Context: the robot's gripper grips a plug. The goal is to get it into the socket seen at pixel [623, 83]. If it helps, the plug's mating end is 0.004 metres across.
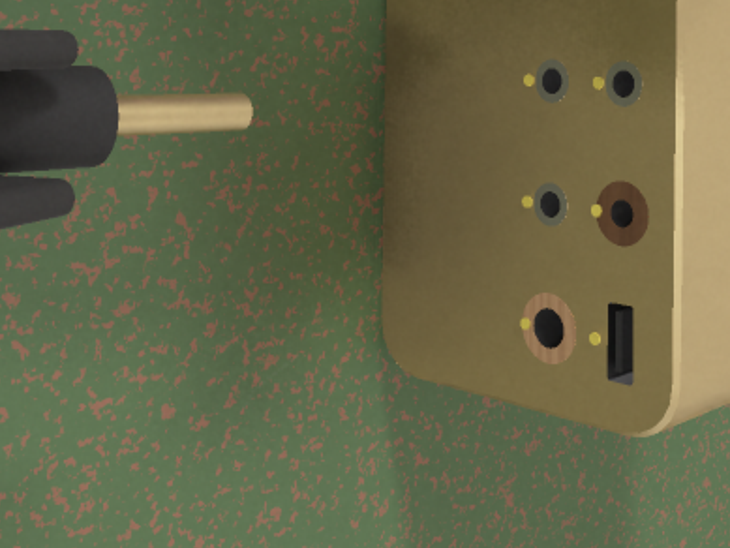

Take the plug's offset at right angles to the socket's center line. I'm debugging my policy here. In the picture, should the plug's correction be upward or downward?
Upward
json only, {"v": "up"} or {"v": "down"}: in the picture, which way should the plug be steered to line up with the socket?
{"v": "up"}
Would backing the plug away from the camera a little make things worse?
No
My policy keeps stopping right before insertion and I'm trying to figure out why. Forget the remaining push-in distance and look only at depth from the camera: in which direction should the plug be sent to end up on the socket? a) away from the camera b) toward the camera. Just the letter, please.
a
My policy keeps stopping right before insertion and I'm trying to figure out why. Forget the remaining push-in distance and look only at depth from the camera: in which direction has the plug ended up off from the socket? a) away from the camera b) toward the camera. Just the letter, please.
b
